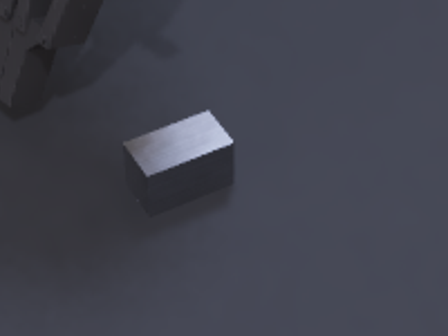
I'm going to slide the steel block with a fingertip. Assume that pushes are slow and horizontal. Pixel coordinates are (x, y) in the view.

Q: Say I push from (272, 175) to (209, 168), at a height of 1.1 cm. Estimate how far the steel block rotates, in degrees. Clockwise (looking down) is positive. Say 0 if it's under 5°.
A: -24
